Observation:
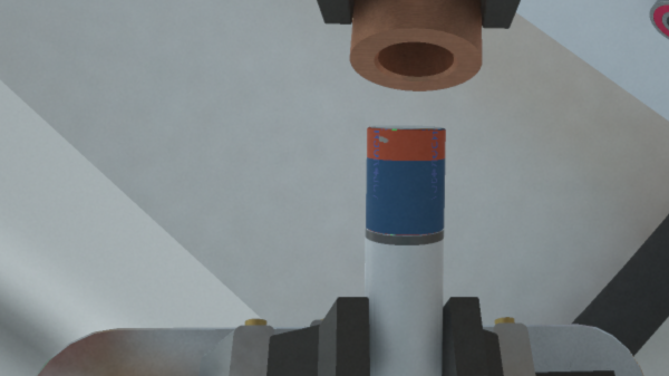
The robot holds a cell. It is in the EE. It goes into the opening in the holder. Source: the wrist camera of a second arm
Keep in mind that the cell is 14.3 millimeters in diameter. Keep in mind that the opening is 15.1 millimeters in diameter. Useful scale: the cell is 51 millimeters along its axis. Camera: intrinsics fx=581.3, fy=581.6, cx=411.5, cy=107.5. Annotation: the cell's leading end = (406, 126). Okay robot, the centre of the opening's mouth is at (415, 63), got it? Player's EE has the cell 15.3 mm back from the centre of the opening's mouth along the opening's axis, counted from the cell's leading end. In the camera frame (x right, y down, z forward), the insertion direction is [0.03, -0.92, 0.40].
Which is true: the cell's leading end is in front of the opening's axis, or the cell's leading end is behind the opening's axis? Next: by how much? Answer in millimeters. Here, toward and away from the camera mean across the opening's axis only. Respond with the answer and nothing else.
4 mm in front
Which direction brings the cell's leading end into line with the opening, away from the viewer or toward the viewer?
away
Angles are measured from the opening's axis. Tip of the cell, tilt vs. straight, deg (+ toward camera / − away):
24°
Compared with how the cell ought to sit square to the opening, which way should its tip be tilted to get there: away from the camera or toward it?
Away from the camera
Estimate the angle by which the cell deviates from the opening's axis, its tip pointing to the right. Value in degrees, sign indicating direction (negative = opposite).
-1
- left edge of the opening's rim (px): (377, 61)
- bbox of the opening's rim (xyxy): [378, 43, 453, 79]
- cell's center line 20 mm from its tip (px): (404, 236)
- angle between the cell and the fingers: 54°
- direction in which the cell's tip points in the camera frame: [0.02, -1.00, -0.01]
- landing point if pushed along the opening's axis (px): (409, 52)
